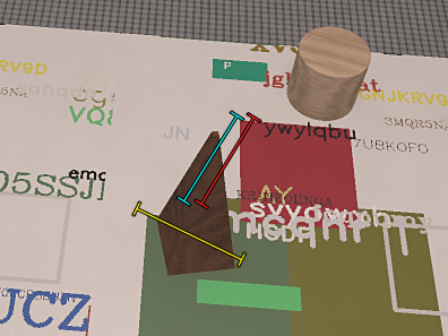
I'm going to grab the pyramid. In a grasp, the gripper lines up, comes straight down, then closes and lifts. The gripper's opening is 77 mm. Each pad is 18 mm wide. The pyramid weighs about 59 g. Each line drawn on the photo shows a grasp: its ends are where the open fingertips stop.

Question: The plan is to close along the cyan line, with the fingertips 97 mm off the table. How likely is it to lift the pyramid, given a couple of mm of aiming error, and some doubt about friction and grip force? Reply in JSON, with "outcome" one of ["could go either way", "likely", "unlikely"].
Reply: {"outcome": "likely"}
